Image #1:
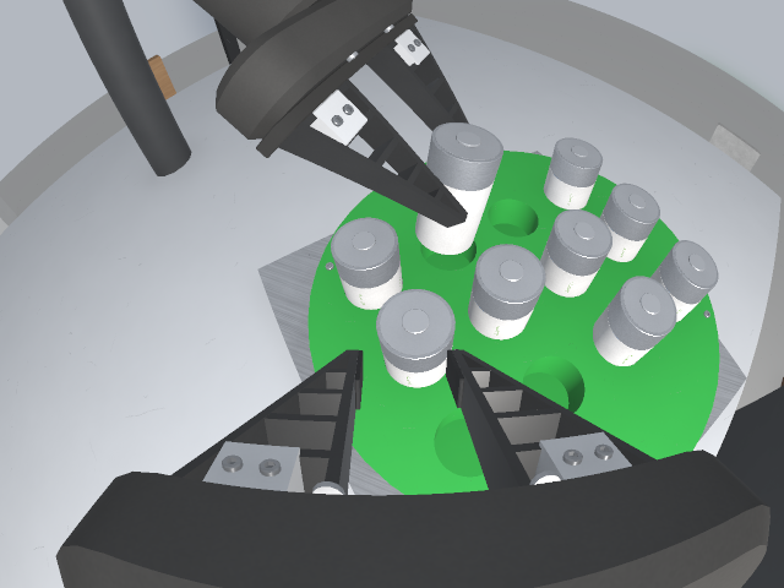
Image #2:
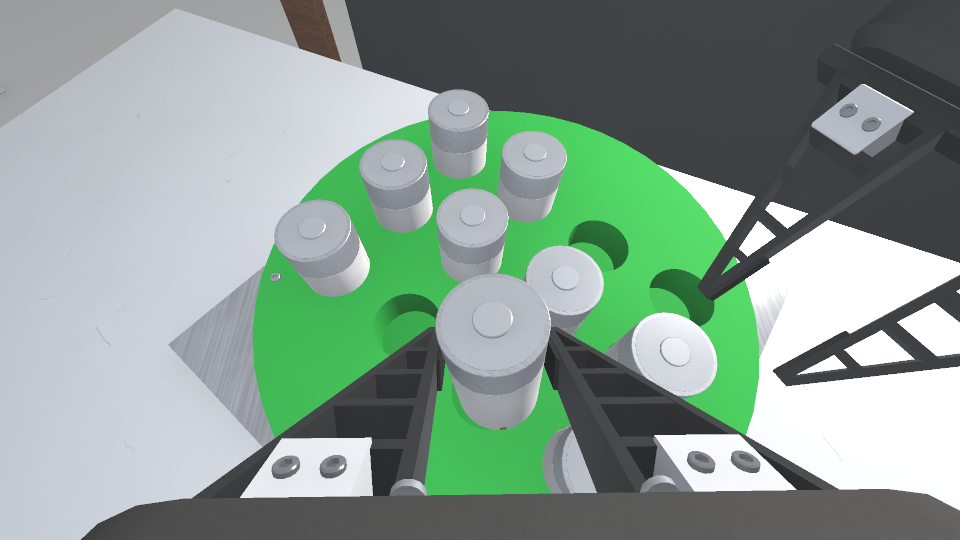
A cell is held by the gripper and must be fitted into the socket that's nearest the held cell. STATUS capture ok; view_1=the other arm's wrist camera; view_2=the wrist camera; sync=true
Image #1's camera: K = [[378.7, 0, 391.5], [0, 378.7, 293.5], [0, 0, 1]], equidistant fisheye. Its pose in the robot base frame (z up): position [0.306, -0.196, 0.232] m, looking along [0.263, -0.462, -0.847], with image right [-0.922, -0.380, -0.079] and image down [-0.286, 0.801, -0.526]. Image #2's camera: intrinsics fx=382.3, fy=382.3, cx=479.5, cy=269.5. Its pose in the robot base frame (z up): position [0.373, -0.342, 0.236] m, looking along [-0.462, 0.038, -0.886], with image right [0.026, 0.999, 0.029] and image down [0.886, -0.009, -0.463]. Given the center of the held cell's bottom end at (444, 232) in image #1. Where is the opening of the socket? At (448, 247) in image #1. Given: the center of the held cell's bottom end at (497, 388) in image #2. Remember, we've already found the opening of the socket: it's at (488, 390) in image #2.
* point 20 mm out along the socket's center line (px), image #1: (450, 224)
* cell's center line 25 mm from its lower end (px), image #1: (453, 199)
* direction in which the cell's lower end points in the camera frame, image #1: [-0.08, 0.55, 0.83]
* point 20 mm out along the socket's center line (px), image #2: (490, 381)
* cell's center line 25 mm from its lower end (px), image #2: (496, 366)
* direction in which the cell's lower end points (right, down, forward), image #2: [0.06, 0.57, 0.82]
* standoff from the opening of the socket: 16.4 mm
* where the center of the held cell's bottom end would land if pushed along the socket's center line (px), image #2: (495, 395)
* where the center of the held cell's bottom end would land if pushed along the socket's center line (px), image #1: (443, 250)

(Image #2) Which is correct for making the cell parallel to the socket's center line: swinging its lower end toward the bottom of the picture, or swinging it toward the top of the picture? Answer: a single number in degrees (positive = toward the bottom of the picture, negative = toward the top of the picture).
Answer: -7.3

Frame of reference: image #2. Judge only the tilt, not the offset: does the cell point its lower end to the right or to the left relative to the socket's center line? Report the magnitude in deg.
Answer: 5.4° right

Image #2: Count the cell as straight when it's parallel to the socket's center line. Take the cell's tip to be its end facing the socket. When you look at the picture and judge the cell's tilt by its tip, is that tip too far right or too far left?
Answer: The tip is too far right.

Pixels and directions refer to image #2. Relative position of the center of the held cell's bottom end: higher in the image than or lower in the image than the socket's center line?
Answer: lower

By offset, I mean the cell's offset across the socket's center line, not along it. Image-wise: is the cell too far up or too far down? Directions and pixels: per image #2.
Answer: Too far down

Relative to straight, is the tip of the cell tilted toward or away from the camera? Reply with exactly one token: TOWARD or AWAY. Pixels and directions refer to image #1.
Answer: TOWARD

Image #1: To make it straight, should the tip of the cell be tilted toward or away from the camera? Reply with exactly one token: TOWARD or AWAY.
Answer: AWAY
